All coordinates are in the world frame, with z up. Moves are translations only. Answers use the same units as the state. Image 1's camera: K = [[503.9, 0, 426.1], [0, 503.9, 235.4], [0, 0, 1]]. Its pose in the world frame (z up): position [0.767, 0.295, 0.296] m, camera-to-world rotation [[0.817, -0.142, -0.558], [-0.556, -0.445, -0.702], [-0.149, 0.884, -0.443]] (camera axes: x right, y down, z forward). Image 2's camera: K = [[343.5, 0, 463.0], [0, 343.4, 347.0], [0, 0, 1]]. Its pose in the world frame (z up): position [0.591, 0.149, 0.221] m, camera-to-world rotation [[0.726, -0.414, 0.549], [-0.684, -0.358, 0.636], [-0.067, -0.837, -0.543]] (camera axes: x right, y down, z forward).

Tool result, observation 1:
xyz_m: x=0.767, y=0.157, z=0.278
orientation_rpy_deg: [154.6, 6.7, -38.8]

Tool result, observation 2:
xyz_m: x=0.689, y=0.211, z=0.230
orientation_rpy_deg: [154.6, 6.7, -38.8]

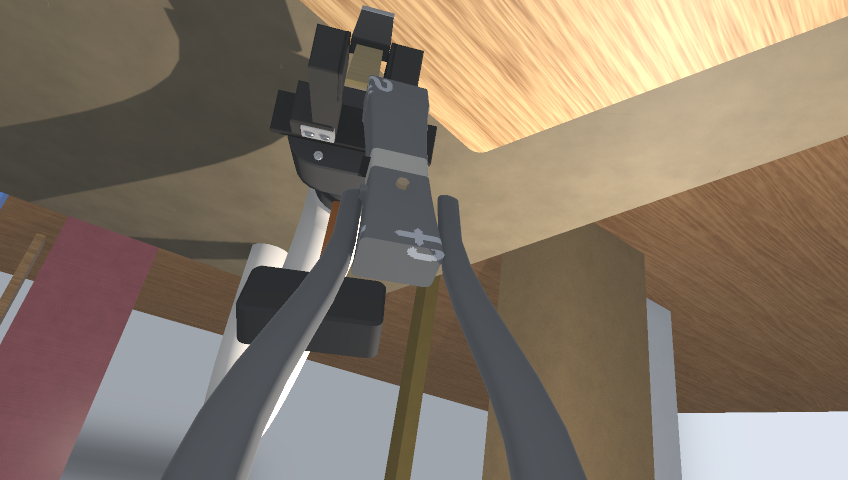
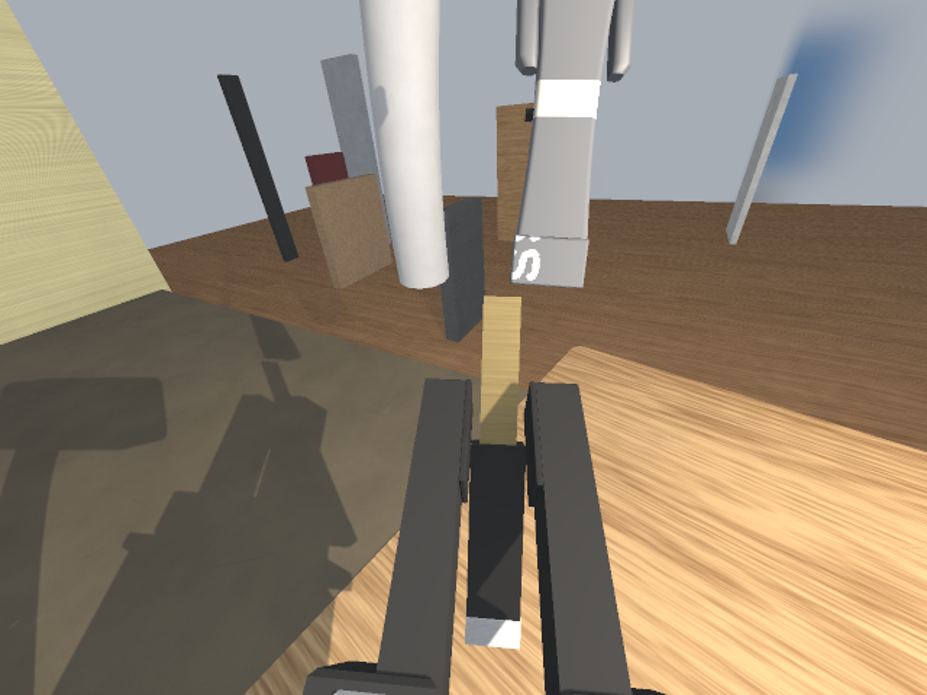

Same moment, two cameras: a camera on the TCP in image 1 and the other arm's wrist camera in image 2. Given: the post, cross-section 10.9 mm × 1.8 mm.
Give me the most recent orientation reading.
[154.6, 6.7, -38.8]

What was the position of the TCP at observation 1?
x=0.767, y=0.157, z=0.278

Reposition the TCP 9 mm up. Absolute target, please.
x=0.689, y=0.211, z=0.239

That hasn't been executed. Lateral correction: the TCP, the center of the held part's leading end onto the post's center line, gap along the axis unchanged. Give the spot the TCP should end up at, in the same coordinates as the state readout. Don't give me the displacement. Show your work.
Now at x=0.689, y=0.211, z=0.230
Move by x=-0.008, y=0.009, z=0.001
x: 0.689 - 0.008 = 0.681
y: 0.211 + 0.009 = 0.220
z: 0.230 + 0.001 = 0.231
So: x=0.681, y=0.220, z=0.231
